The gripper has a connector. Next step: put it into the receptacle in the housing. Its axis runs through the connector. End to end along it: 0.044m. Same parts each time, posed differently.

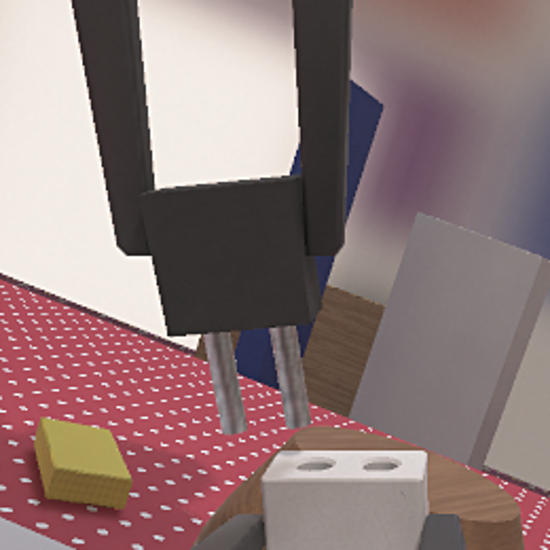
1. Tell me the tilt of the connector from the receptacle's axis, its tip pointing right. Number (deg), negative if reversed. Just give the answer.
6
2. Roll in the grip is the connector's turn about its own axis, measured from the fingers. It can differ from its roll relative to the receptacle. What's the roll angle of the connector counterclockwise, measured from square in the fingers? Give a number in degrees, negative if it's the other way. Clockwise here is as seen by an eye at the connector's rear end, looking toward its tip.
0
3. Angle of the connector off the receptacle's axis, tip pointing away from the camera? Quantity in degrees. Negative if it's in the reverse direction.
1

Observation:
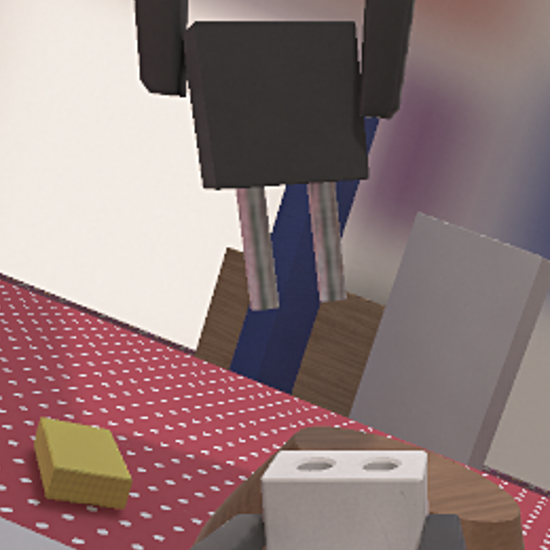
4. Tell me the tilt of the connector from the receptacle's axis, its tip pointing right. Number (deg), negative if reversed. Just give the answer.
3
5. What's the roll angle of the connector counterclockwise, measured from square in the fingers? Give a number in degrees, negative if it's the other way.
25

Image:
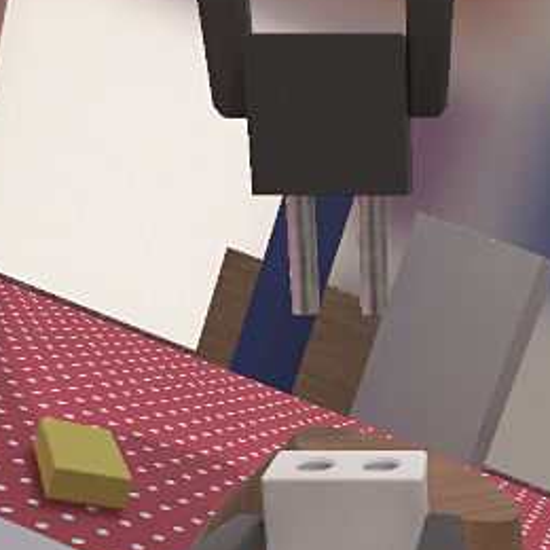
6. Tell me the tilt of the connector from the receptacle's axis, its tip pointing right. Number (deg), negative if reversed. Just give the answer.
0
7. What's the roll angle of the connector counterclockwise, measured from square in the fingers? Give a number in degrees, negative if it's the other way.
0
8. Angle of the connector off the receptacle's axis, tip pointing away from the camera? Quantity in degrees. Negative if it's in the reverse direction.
0

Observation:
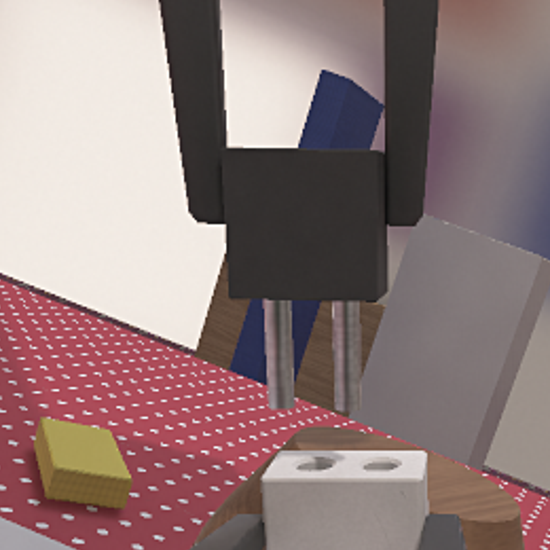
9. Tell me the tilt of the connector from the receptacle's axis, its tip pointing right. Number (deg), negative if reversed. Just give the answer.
-1
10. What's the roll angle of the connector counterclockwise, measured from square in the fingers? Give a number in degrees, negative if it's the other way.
-8
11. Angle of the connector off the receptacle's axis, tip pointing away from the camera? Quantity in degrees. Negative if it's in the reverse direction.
-1

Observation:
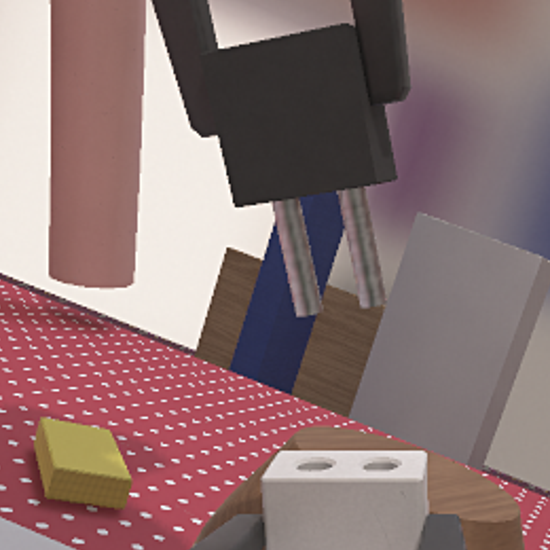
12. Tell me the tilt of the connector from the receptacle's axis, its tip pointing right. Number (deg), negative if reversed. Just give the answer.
9
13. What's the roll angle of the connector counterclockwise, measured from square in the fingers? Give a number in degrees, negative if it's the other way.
0

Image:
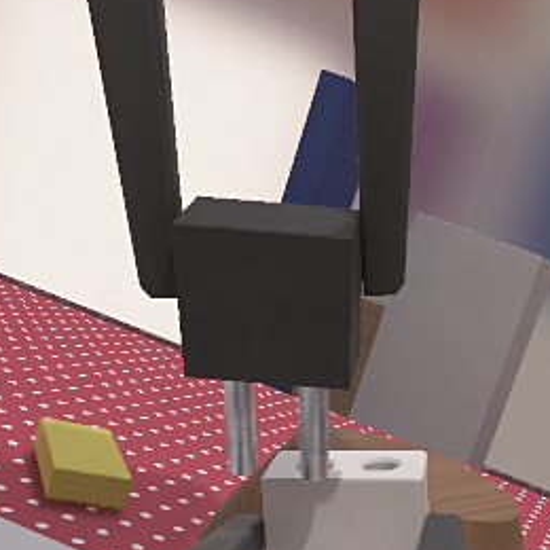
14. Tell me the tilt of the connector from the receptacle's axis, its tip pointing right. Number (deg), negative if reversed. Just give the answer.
-2
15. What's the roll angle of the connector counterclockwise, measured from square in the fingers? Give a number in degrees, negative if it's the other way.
-5
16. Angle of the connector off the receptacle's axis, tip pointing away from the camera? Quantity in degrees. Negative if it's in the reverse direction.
15

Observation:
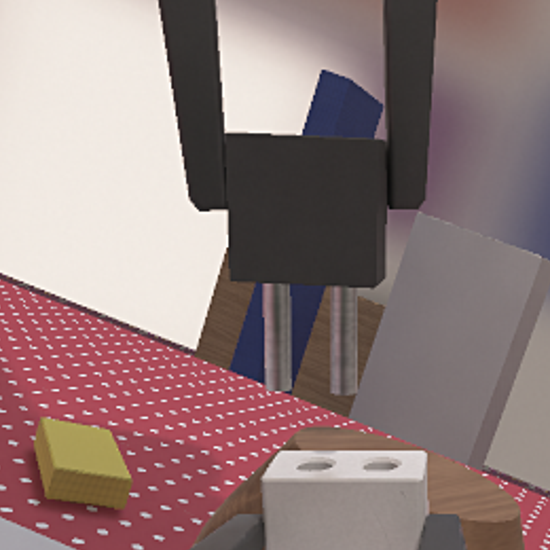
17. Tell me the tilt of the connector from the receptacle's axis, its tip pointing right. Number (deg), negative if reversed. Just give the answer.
-3
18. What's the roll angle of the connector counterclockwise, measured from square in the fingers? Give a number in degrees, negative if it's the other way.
-14
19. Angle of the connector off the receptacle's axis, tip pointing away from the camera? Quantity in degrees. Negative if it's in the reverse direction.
0
